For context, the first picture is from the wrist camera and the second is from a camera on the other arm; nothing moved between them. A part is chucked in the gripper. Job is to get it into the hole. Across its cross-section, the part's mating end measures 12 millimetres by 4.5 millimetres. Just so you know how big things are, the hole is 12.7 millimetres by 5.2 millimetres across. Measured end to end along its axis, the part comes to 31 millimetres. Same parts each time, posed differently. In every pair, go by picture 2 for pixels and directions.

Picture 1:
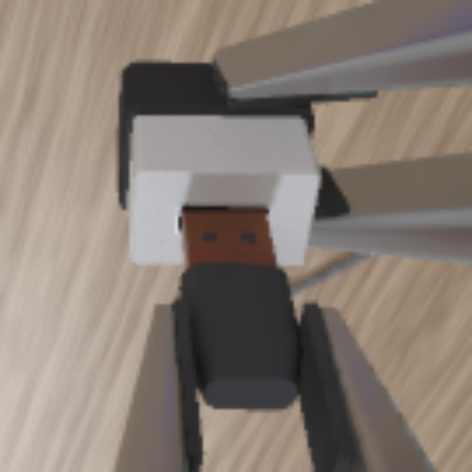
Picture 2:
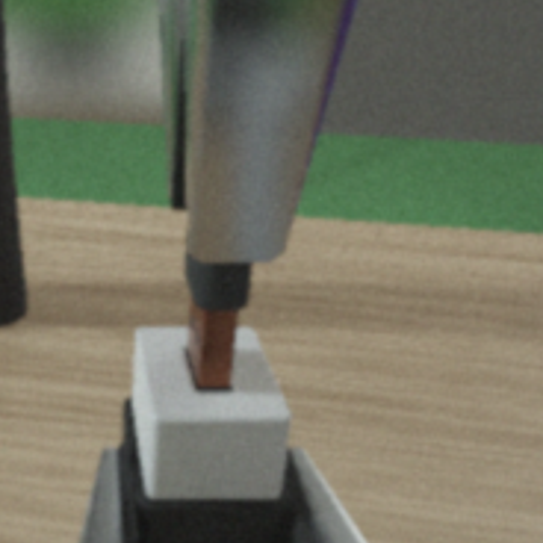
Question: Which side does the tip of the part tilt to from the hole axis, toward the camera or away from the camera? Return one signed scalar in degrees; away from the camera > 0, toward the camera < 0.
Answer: 0

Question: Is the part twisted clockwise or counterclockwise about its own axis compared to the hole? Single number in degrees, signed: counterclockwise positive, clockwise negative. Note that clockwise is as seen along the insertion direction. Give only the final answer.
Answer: 0

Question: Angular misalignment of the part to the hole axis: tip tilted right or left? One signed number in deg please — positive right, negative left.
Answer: 0

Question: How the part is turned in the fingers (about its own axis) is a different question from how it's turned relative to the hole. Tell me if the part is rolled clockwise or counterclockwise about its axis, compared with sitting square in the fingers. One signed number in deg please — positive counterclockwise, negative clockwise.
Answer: 0
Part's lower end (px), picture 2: (207,366)
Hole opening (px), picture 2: (207,368)
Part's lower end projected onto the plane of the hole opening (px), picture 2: (207,368)
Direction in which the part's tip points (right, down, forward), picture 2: [0.00, 0.89, 0.45]

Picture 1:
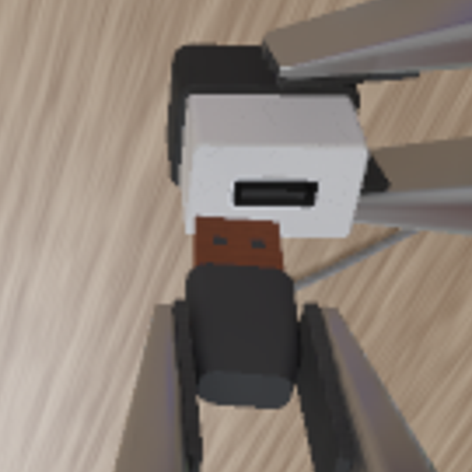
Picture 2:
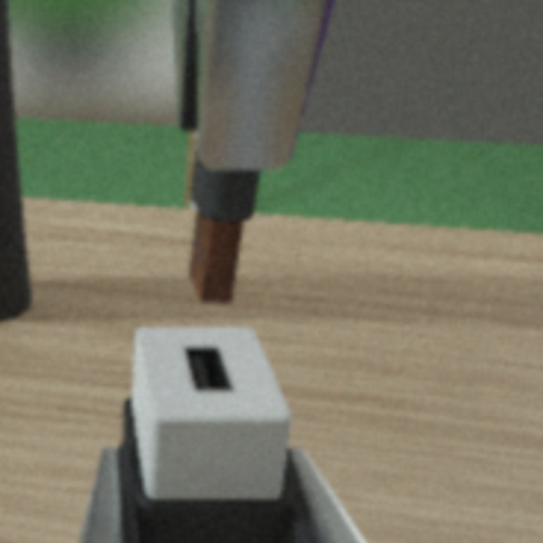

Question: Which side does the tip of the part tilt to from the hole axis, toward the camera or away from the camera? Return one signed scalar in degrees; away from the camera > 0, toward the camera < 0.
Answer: -6

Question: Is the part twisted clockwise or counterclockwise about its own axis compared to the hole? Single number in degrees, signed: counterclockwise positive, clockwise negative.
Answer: 0

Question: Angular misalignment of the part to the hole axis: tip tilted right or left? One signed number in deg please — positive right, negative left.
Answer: -3

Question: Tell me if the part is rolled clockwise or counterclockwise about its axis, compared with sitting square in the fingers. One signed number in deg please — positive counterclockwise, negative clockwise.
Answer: 0
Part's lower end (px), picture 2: (209,288)
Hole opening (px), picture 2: (207,368)
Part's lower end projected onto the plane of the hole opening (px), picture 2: (204,344)
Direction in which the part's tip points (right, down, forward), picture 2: [-0.06, 0.93, 0.37]

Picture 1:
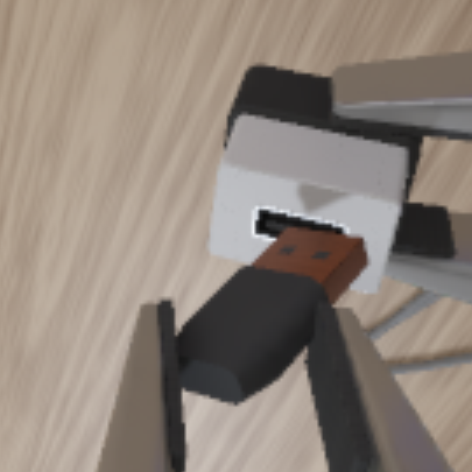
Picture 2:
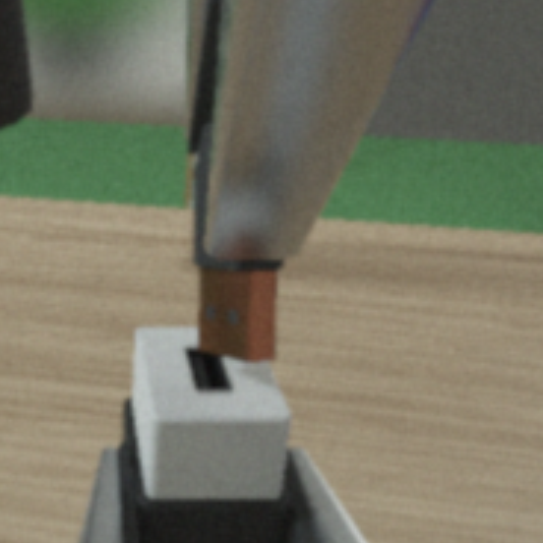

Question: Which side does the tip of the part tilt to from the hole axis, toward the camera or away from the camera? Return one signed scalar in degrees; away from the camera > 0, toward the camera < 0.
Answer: -20

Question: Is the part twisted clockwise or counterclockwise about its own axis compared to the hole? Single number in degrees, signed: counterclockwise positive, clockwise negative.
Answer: 23

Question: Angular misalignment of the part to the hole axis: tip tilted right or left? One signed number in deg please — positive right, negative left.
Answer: 5

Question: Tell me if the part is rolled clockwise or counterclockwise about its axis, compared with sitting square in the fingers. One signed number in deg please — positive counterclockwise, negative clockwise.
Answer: 23
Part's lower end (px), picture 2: (235,355)
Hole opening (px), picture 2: (207,368)
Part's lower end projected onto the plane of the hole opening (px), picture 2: (231,384)
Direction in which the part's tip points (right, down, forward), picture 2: [0.01, 0.99, 0.12]

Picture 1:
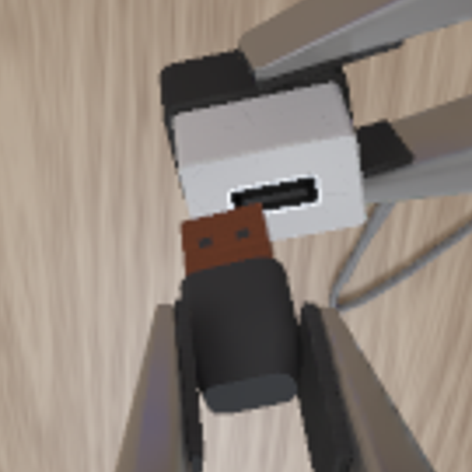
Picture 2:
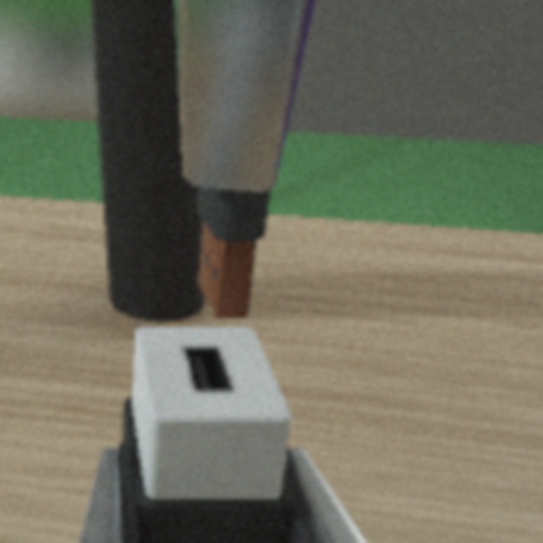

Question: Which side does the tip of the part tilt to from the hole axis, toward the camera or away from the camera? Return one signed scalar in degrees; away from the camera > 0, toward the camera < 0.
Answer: 0

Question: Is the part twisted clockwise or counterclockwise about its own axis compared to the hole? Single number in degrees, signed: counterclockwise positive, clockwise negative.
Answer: 4

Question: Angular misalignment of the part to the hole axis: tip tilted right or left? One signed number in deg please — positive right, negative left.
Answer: 0

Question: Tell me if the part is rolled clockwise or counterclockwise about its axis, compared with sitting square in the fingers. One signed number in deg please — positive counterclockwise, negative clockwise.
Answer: 20
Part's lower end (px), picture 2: (222,301)
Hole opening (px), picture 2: (207,368)
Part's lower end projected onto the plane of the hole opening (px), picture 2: (218,341)
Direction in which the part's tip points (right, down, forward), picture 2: [0.00, 0.89, 0.45]

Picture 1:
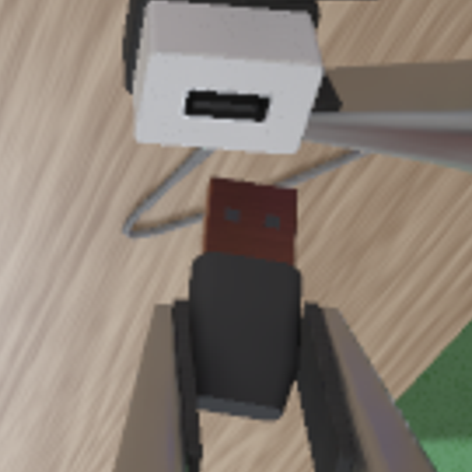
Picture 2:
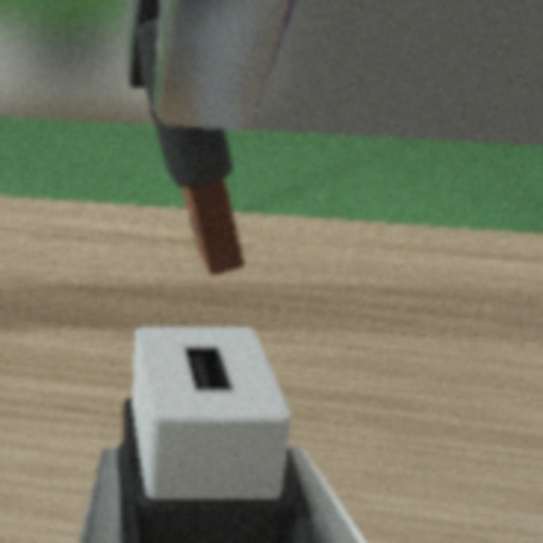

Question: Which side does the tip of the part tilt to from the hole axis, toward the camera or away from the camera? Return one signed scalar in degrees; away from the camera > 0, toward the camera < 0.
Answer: -3

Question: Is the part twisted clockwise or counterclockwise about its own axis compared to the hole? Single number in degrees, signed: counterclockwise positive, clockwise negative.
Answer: 1

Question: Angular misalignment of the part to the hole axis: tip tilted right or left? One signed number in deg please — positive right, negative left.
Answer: 18

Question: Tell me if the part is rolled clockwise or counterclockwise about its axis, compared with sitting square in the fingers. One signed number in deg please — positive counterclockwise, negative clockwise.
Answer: -2
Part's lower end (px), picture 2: (220,259)
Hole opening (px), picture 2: (207,368)
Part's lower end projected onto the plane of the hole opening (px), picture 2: (209,374)
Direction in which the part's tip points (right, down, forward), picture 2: [0.29, 0.90, 0.34]
